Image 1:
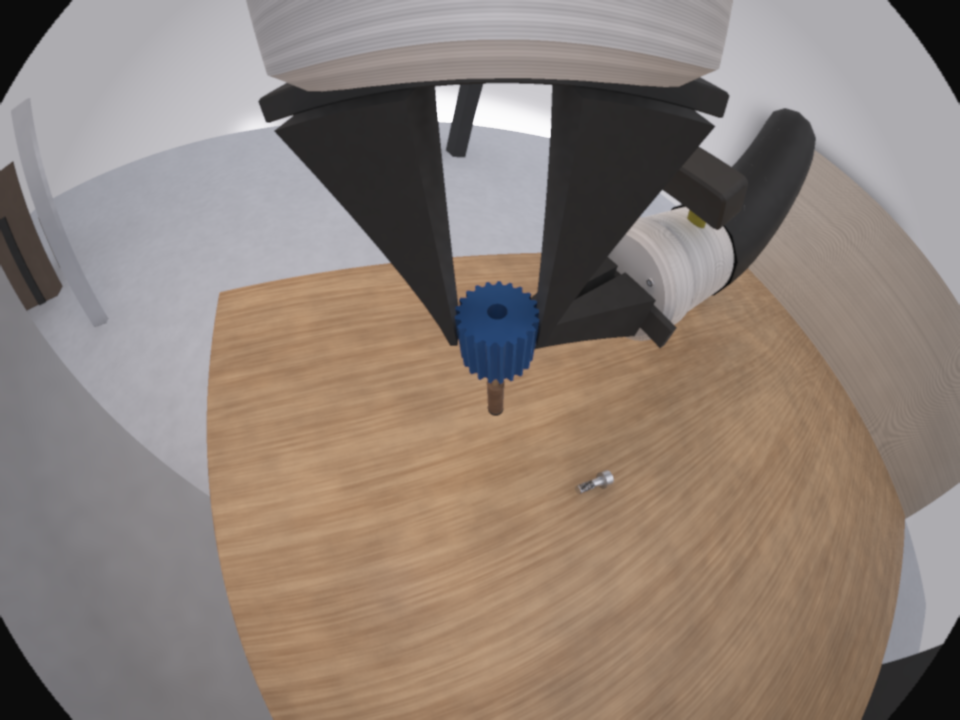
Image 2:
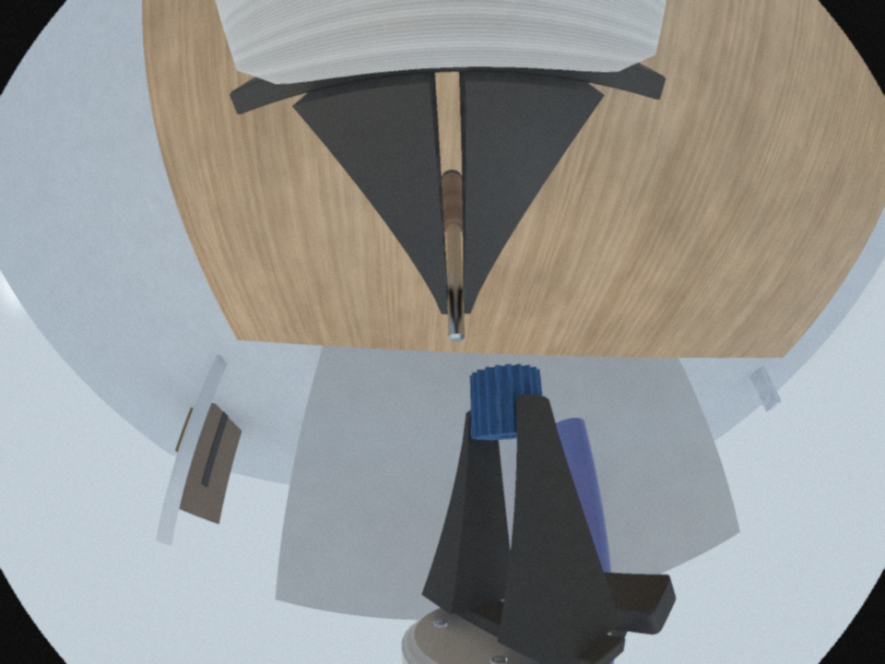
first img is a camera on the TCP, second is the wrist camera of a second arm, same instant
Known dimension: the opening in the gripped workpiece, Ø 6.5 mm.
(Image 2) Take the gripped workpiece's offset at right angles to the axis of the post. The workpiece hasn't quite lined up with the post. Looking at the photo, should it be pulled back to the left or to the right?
It should be pulled back to the left.
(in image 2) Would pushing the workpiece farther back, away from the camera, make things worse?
Yes
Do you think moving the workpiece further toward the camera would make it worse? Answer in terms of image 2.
No
